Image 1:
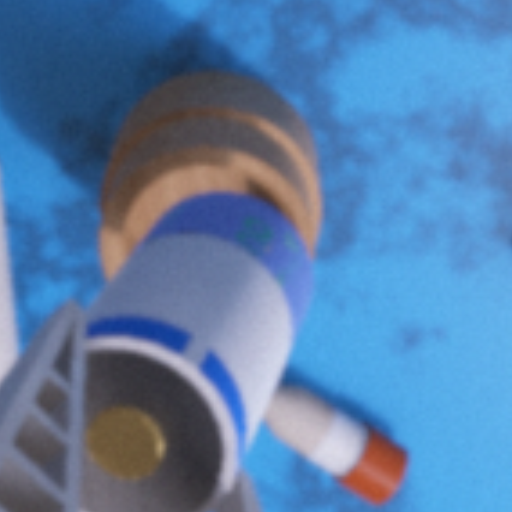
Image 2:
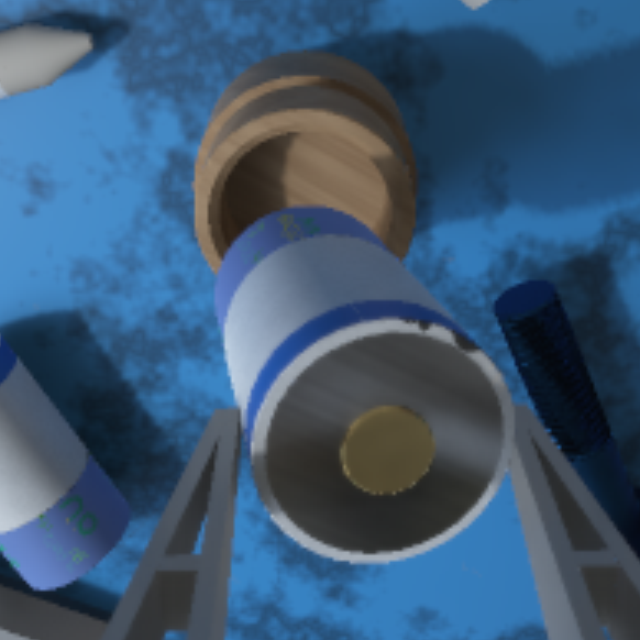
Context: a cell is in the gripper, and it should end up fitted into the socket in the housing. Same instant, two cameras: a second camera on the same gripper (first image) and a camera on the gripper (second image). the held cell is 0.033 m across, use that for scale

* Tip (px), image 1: [227, 272]
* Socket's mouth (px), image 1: [206, 247]
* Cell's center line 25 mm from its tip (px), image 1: [192, 331]
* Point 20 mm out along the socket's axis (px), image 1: [201, 293]
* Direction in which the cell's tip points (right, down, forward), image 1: [0.22, -0.28, 0.93]
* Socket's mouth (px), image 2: [304, 218]
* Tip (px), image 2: [305, 294]
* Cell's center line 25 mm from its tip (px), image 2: [331, 343]
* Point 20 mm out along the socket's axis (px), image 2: [304, 260]
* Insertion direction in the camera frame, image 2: [0.01, -0.46, 0.89]
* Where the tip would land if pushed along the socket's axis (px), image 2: [306, 250]
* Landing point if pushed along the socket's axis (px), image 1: [230, 227]
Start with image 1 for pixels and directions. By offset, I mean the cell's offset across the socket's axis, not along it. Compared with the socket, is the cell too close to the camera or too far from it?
Too close
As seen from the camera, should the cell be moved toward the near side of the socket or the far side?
far
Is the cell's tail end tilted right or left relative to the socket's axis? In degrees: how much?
Left, 12°
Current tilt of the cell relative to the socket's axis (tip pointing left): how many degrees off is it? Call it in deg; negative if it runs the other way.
-12
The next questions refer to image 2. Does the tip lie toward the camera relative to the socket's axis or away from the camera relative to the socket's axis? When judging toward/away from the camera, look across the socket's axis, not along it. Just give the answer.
Away
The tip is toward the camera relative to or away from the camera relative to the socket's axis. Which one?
Away
